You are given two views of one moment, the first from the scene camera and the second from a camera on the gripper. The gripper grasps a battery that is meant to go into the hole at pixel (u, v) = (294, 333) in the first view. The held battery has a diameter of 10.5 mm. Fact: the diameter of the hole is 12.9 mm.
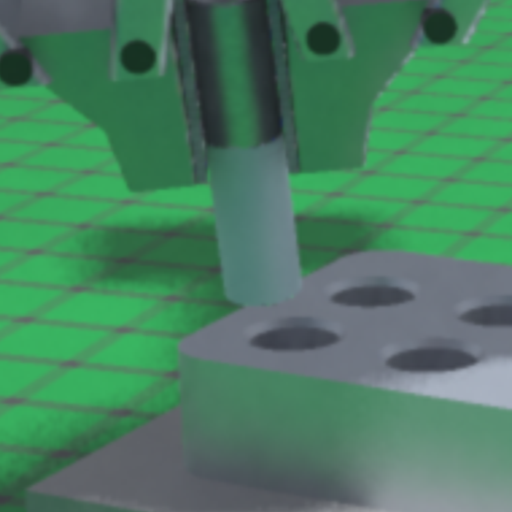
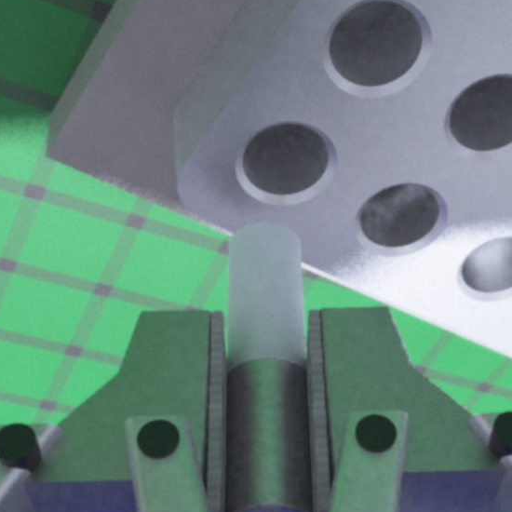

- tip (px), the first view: [264, 291]
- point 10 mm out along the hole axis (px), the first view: [292, 267]
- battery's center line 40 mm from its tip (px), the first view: [228, 19]
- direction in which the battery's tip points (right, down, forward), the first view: [0.01, 0.90, 0.43]
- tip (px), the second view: [264, 244]
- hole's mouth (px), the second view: [286, 165]
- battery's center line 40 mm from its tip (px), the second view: [268, 494]
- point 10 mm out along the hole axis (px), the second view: [294, 207]
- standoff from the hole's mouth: 8.9 mm
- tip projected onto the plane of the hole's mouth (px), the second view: [259, 206]
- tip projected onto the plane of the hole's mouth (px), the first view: [266, 351]
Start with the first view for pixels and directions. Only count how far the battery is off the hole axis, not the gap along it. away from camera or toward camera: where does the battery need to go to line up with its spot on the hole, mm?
away from camera, 7.6 mm
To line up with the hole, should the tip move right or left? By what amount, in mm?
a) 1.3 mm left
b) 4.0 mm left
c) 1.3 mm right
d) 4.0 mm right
d
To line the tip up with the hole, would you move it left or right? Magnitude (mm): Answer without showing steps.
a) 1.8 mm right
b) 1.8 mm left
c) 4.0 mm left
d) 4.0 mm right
d
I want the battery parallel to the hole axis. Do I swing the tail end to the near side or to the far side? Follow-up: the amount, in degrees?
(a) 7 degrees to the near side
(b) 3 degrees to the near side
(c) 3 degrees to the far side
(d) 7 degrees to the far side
d
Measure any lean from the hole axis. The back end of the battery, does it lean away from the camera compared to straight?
No
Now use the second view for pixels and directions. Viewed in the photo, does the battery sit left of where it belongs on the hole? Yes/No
Yes
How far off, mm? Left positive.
5.1 mm
